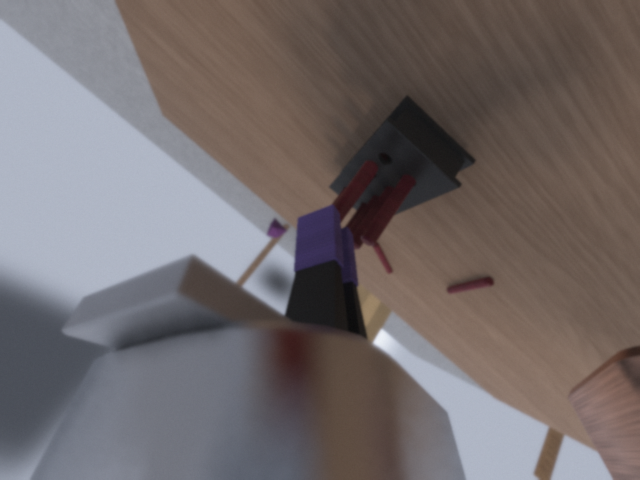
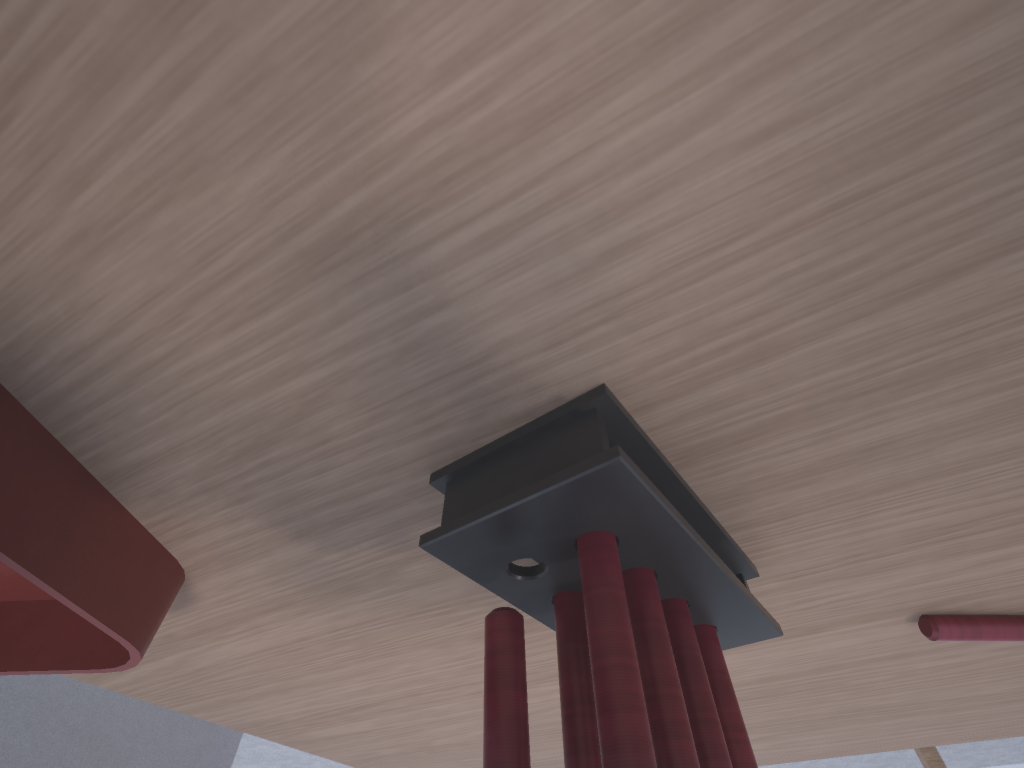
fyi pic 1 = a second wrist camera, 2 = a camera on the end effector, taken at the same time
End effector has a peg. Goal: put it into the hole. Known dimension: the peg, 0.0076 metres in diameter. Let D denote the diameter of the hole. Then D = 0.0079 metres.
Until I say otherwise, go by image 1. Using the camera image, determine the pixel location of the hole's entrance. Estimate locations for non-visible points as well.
(384, 159)
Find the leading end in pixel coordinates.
(372, 164)
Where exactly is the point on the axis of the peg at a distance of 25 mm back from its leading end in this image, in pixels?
(345, 202)
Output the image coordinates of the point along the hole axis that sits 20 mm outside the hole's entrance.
(364, 187)
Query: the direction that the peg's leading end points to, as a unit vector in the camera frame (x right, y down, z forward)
[0.56, -0.79, 0.25]
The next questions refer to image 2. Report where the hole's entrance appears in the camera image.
(527, 569)
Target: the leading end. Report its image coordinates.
(504, 613)
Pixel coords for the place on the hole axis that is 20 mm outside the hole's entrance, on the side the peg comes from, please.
(529, 675)
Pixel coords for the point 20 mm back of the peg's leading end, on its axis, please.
(506, 736)
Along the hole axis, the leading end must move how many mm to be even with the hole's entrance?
9.0 mm
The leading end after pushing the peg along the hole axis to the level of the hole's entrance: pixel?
(504, 569)
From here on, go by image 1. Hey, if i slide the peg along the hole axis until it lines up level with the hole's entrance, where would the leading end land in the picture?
(381, 152)
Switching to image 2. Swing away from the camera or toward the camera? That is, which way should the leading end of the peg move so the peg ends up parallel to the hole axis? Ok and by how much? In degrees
0°
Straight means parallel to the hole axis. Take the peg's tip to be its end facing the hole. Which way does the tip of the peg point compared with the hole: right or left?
Left
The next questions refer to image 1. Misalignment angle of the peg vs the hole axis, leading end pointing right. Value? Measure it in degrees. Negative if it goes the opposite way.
-1
